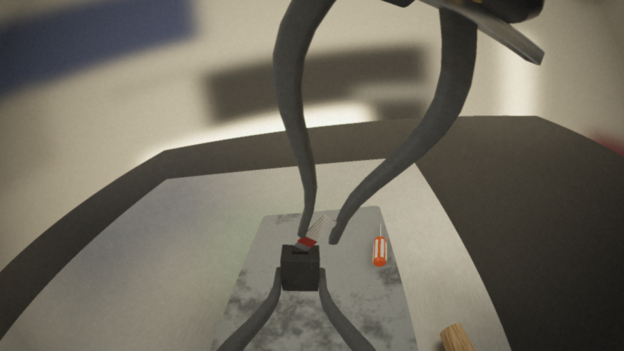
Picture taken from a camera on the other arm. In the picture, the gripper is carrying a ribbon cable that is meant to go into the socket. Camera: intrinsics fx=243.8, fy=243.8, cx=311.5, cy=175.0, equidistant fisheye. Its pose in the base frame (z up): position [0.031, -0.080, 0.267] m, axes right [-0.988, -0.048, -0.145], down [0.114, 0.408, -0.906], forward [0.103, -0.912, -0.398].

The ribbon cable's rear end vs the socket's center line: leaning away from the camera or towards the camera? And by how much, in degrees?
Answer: 18° towards

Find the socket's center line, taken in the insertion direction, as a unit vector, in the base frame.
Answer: [0.17, 0.02, -0.99]

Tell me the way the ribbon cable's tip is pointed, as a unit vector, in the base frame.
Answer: [0.65, -0.22, -0.73]

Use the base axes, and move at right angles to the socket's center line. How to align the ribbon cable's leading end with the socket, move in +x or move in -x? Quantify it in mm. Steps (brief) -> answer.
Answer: Move right ≈ 0.1 mm, along [-0.98, -0.09, -0.17]
Move away from the camera ≈ 2.6 mm, along [0.09, -1.00, 0.00]
x: 0.1 × -0.98 + 2.6 × 0.09 = 0.1 mm
Answer: 0.1 mm +x

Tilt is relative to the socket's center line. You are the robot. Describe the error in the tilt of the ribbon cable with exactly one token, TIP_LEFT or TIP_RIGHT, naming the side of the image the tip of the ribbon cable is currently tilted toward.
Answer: TIP_LEFT

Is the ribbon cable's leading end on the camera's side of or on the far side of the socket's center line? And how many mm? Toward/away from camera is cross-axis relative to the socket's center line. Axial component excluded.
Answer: 2.6 mm to the camera's side

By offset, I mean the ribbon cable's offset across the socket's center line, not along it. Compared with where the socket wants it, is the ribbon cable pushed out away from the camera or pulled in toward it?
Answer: Pulled in

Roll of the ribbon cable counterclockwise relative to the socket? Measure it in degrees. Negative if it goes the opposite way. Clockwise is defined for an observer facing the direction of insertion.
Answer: -2

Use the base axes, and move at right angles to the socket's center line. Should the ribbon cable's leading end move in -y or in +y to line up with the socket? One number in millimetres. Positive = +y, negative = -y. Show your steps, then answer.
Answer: Move right ≈ 0.1 mm, along [-0.98, -0.09, -0.17]
Move away from the camera ≈ 2.6 mm, along [0.09, -1.00, 0.00]
y: 0.1 × -0.09 + 2.6 × -1.0 = -2.6 mm
Answer: -2.6

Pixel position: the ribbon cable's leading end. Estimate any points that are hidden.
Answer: [300, 247]

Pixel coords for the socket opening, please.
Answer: [300, 252]

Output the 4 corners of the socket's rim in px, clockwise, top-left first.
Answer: [292, 250], [308, 251], [308, 254], [291, 253]

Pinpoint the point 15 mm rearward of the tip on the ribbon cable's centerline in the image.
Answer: [316, 232]

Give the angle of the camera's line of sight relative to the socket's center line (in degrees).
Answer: 49

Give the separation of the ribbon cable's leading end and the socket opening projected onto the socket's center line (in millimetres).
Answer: 5.6

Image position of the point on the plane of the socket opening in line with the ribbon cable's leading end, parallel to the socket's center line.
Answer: [300, 255]

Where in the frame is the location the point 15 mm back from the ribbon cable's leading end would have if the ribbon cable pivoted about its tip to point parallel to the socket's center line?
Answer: [300, 222]

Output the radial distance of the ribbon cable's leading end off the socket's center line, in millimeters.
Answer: 2.6
